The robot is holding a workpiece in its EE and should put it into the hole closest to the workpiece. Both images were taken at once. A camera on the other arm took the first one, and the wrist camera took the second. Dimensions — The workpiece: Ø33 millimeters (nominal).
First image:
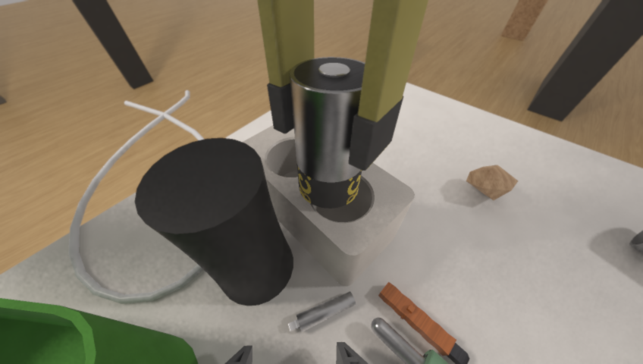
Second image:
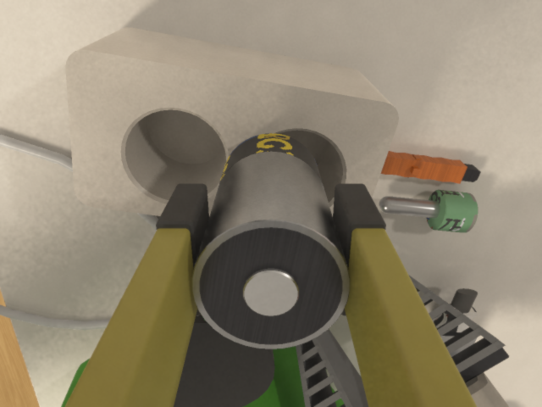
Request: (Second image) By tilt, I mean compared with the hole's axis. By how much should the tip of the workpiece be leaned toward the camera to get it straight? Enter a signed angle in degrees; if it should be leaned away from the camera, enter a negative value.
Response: 5°
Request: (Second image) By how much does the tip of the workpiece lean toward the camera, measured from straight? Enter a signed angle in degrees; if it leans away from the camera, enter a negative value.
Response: -5°
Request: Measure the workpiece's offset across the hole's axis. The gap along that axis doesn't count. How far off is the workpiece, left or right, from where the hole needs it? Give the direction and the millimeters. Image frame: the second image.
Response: 8.4 mm left
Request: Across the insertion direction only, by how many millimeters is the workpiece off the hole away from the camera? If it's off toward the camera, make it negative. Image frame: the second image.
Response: -1.2 mm
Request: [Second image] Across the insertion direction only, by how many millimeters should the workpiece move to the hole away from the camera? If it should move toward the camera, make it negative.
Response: +1.2 mm
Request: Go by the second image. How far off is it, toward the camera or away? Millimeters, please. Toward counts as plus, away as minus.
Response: +1.2 mm
